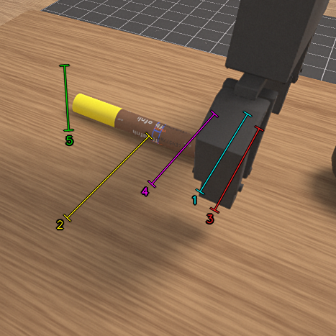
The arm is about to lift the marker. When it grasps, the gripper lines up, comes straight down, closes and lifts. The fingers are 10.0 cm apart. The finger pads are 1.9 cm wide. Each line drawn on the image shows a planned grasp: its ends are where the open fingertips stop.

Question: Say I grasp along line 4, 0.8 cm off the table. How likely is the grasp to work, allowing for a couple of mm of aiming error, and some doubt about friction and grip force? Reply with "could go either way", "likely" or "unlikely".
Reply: likely
